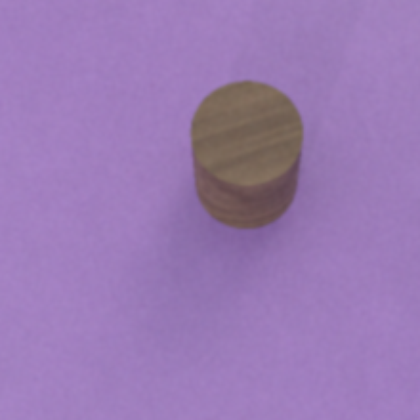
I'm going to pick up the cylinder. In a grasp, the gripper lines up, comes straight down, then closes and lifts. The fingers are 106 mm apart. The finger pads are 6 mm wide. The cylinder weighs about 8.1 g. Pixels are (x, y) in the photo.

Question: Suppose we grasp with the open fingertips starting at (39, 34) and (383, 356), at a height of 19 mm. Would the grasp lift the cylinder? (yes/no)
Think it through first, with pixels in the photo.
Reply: Way in: clear.
The fingers overlap it by 10 mm from their tips.
They meet a corner or a slope.
That's too steep for friction to hold.
Answer: no
